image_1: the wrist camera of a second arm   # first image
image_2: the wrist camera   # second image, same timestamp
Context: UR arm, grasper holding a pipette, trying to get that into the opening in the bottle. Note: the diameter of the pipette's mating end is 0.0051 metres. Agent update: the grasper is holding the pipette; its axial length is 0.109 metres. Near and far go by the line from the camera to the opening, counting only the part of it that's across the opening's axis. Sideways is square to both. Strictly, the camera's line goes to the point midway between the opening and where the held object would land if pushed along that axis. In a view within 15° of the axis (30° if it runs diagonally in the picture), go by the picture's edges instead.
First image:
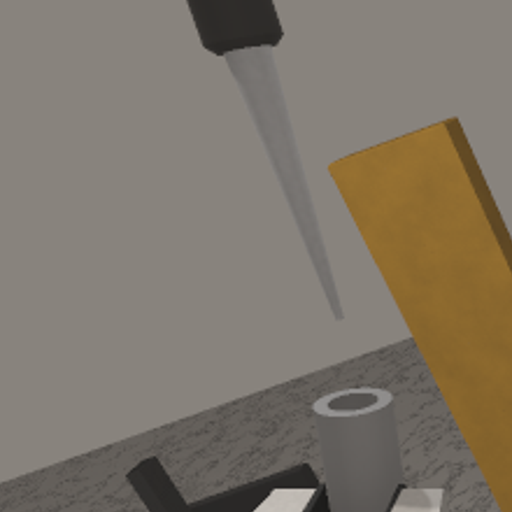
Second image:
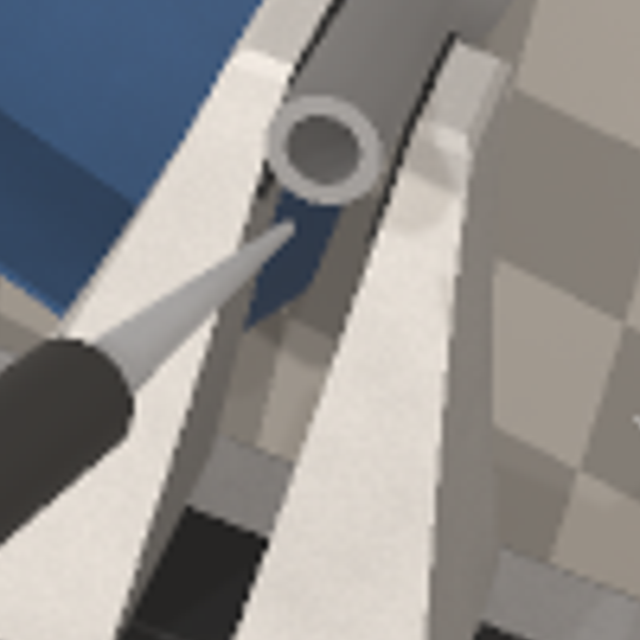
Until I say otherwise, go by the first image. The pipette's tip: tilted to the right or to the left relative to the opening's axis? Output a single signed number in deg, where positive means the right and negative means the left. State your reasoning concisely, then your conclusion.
Tip at [340, 319]
30 mm back along its center line: [254, 70]
If it were straight, that would be at [301, 66]
The difference has a component of 47.8 px to the left
At about 9.72 px/mm, that's 47.8 / 9.72 = 4.9 mm
Its tail end leans asin(4.9 / 30) = 9° that way, so its tip points to the right
Final answer: 9

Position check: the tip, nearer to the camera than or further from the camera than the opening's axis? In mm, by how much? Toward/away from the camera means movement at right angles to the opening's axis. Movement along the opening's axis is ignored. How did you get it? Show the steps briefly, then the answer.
The first image: tip at [340, 319], opening at [353, 401]
The second image: tip at [288, 227], opening at [323, 150]
Let g be the gap along the axis, d the offset away from the first image's camera, and s the offset to the right in the first image
s ≈ 0.0 mm
In the first image it looks 10.4 mm out along the axis: 0.93 g + 0.36 d = 10.4
In the second image it looks 6.4 mm out along the axis: 0.48 g - 0.73 d - 0.49 s = 6.4
Solving: g = 11.6 mm, d = -1.1 mm
Final answer: Nearer, 1.1 mm

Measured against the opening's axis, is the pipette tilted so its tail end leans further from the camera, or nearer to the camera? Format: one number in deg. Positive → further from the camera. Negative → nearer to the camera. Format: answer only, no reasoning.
7

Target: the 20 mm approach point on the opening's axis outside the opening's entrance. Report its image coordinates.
[329, 250]

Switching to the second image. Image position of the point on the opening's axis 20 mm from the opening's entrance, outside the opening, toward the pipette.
[257, 264]

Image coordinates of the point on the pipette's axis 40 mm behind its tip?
[23, 438]

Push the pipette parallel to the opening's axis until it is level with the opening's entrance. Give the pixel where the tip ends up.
[324, 163]

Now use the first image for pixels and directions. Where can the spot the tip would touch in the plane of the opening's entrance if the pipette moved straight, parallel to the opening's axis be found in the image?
[353, 404]
